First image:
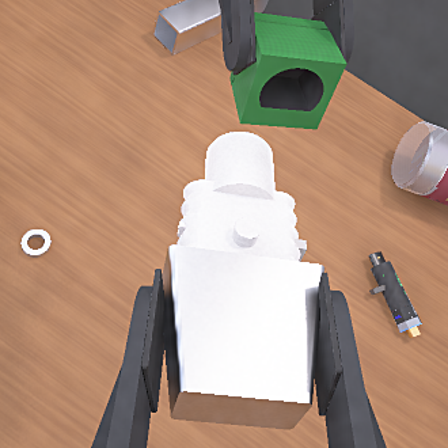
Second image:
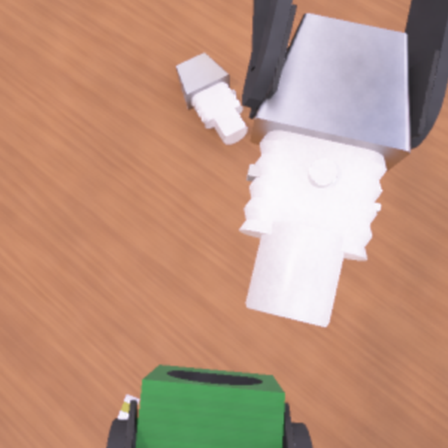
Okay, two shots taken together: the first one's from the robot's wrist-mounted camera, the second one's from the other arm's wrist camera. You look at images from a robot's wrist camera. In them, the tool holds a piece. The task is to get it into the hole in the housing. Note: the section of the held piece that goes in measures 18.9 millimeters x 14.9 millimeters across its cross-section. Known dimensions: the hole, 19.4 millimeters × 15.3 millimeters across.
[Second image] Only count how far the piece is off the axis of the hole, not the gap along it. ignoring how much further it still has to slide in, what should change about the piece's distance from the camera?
make it closer
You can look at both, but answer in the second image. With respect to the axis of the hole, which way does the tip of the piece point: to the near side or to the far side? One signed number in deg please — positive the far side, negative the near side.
0
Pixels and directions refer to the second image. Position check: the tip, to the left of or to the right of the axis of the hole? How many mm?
right, 14 mm
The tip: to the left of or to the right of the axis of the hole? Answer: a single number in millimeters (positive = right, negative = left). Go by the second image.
14
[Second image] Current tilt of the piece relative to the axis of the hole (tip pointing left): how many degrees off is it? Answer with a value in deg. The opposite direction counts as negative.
9
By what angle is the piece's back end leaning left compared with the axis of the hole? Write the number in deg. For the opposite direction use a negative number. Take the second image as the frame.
-9
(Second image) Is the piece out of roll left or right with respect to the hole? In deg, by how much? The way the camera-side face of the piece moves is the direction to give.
right, 1 degree
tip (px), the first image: (239, 155)
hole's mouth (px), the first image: (291, 94)
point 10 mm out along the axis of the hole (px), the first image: (299, 117)
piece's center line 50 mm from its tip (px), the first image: (239, 319)
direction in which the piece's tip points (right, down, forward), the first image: [0.01, -0.66, 0.75]
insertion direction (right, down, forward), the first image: [-0.14, -0.69, 0.71]
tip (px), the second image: (285, 317)
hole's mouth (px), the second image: (214, 377)
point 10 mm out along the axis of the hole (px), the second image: (218, 326)
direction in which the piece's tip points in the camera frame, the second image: [-0.24, 0.97, -0.10]
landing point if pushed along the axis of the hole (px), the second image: (281, 375)
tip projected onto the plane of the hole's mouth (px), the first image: (232, 124)
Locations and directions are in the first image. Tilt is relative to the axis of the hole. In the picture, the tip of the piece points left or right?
right
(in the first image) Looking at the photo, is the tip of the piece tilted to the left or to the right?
To the right.
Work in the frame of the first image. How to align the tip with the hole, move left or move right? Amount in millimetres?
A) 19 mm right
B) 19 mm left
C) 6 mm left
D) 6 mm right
A
